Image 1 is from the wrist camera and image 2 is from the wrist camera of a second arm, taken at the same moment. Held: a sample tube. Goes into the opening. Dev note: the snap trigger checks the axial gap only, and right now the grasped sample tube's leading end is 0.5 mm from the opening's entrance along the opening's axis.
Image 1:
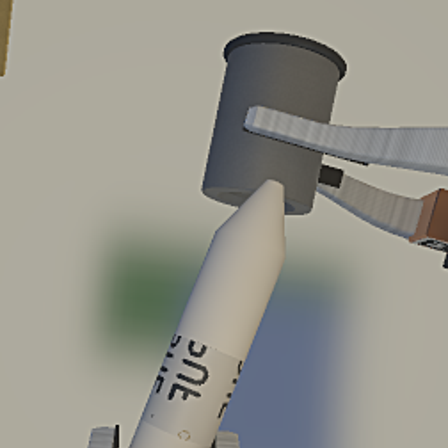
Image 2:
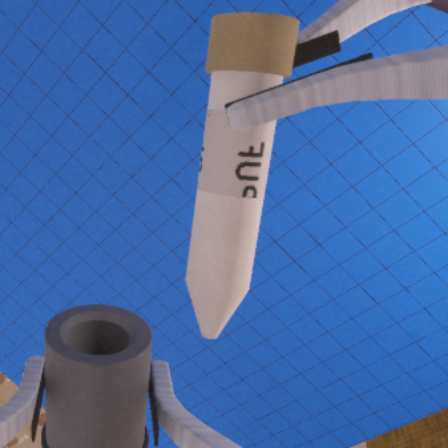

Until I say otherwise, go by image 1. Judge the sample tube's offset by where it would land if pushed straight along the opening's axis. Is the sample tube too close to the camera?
Yes.
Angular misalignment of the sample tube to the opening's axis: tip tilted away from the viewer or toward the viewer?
Away
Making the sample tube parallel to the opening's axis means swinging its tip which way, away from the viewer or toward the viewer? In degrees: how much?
Toward, 4°
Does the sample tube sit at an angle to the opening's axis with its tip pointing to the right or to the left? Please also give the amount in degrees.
Right, 10°
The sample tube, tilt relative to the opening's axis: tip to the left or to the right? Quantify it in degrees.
Right, 10°
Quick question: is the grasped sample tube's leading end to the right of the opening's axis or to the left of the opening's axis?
Right
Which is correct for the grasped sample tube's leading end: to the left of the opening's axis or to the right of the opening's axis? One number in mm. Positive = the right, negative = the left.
3.7
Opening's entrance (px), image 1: (255, 202)
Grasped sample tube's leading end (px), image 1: (274, 183)
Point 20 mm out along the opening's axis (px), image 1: (241, 273)
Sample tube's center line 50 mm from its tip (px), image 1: (194, 386)
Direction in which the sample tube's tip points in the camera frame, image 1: [0.37, -0.93, 0.04]
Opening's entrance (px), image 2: (98, 331)
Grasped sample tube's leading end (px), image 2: (209, 335)
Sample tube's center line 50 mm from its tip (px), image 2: (235, 155)
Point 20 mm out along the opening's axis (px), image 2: (100, 268)
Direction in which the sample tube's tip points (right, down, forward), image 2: [-0.08, 0.96, 0.25]
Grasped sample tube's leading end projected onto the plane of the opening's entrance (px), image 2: (209, 337)
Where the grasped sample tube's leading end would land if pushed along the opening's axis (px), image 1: (275, 181)
